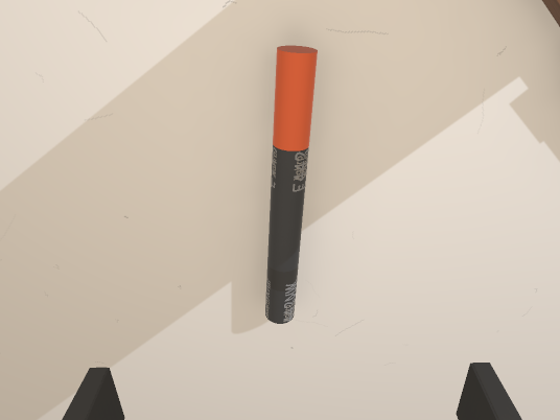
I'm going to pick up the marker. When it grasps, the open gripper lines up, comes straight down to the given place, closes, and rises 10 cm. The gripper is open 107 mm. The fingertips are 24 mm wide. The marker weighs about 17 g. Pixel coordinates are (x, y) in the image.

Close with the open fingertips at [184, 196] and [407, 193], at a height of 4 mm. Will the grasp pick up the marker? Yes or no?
Yes
